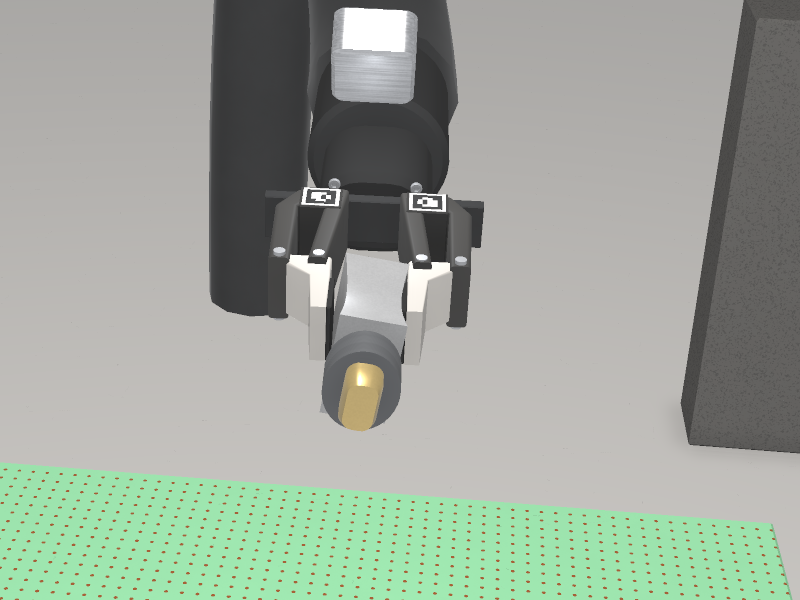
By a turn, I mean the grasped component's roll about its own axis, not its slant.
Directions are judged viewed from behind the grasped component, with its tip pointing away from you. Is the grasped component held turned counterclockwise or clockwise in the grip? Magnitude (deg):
8 degrees counterclockwise
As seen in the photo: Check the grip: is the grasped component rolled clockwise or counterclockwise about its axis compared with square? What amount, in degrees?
8 degrees clockwise
